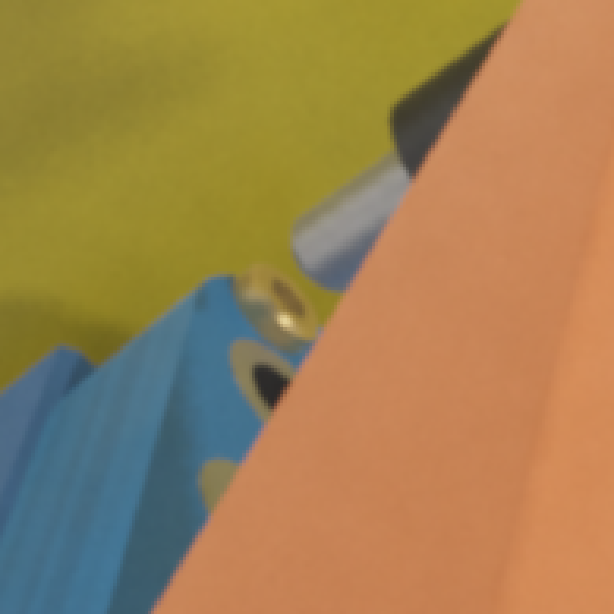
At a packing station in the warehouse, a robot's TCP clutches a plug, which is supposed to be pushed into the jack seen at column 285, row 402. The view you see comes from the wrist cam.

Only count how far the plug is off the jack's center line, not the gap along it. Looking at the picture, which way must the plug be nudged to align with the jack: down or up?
Down

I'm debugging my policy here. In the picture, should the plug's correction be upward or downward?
Downward

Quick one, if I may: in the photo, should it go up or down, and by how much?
Down, 5.7 mm

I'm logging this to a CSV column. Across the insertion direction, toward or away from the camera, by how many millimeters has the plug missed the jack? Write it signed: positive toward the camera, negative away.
3.7

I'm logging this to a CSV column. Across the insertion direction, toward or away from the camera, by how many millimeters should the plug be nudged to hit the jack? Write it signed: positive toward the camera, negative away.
-3.7

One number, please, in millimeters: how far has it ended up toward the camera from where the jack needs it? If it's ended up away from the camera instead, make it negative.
+3.7 mm

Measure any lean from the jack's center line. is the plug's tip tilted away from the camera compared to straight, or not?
yes

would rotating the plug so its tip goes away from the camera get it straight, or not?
no

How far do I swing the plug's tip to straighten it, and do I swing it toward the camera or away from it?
11°, toward the camera

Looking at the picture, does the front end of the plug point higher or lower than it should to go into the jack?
higher

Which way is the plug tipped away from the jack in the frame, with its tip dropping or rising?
rising
